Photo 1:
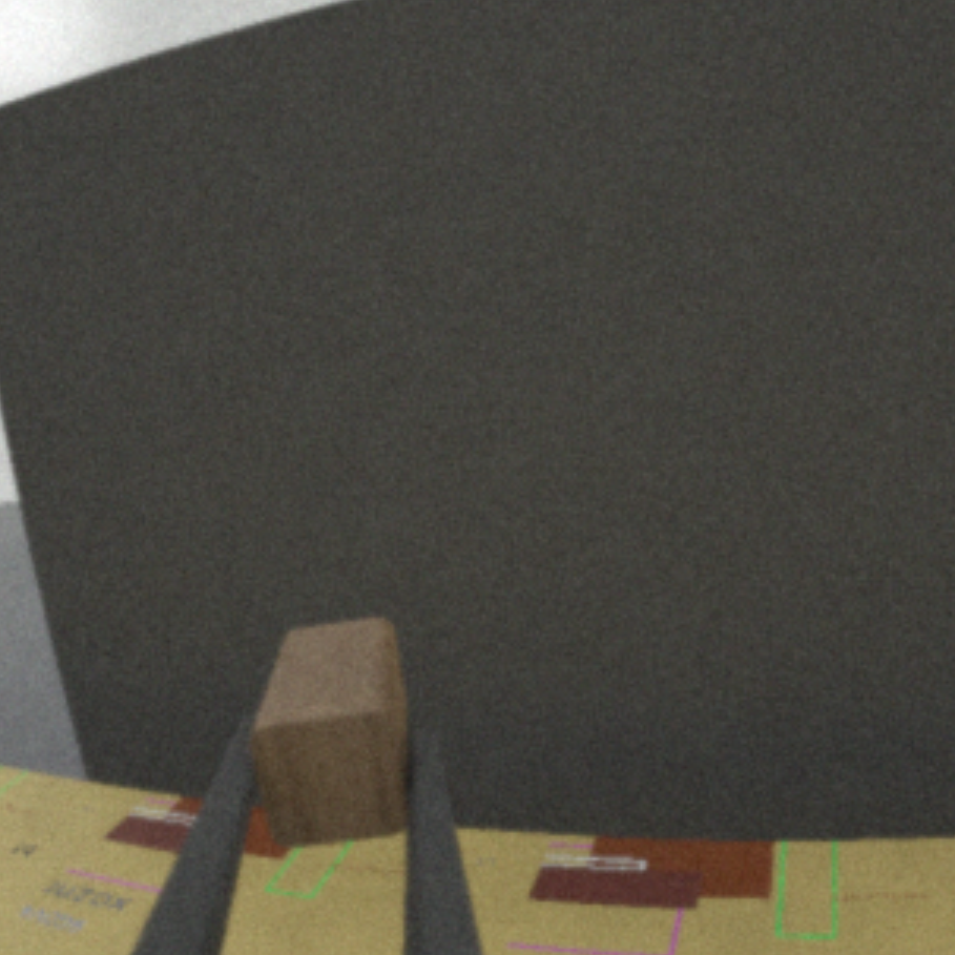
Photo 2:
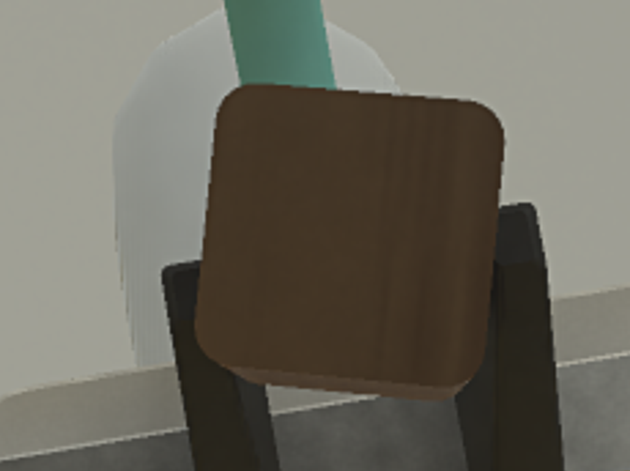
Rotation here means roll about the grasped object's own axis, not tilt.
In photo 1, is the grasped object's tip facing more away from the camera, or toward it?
Away
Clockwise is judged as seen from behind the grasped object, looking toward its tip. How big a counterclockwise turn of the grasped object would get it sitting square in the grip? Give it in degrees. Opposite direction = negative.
-16
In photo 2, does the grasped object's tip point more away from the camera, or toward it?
Toward
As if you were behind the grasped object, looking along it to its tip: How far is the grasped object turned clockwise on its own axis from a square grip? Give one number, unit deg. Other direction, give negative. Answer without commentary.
-16
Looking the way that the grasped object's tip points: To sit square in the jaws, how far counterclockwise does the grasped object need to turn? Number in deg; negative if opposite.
-16
